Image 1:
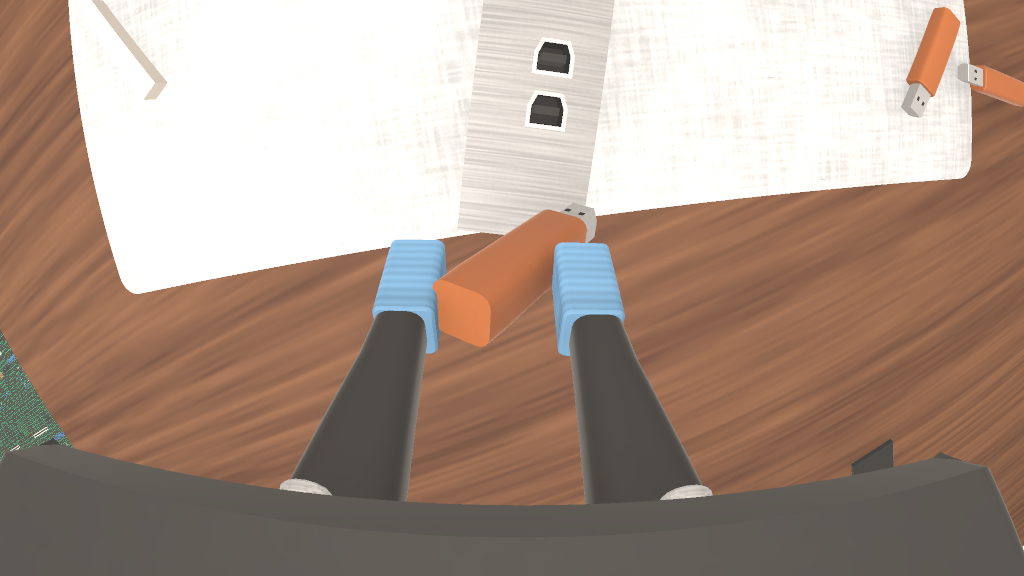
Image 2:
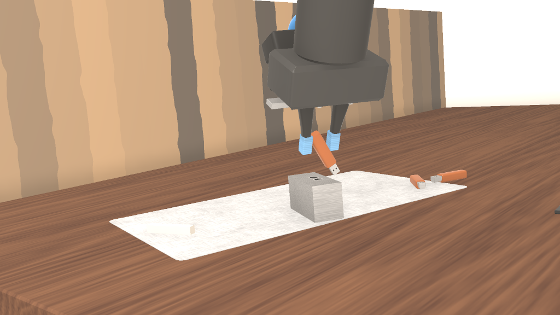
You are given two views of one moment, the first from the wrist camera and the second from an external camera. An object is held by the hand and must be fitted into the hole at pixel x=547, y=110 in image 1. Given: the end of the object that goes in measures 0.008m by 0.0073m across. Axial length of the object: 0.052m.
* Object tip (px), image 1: (582, 218)
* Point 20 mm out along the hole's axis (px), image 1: (555, 110)
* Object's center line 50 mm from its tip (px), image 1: (467, 308)
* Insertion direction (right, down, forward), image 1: [-0.02, -0.34, 0.94]
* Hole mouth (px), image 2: (317, 179)
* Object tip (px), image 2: (335, 172)
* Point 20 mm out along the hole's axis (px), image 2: (316, 161)
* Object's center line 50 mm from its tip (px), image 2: (314, 136)
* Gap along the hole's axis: 10 mm
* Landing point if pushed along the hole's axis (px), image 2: (336, 181)
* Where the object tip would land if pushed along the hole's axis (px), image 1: (576, 211)
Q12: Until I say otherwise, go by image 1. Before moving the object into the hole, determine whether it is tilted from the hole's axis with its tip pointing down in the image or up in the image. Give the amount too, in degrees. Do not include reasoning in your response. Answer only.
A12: Up, 7.3°
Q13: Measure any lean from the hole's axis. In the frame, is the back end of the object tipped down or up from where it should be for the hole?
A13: down
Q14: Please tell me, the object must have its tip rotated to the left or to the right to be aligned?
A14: To the left.
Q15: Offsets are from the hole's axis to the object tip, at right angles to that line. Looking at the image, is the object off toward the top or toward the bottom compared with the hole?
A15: It's off toward the bottom of the image.
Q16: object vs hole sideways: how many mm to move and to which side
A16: 8 mm, left
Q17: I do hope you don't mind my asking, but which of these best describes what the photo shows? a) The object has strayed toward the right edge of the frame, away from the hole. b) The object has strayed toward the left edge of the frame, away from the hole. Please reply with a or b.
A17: a
